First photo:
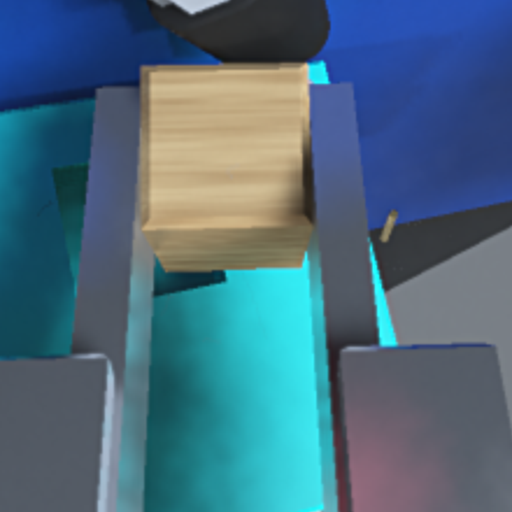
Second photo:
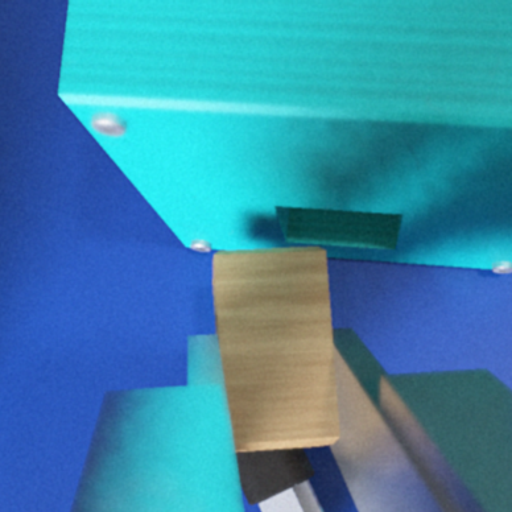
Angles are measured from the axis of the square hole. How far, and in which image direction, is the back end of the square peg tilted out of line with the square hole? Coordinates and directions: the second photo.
10° to the right
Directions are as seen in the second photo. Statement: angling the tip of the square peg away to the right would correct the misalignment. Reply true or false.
true
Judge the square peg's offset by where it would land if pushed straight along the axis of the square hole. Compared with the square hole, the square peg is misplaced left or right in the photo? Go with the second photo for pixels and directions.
Left
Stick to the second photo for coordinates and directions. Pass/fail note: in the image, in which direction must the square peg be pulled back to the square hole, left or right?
Right
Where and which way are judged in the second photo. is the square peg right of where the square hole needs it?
no
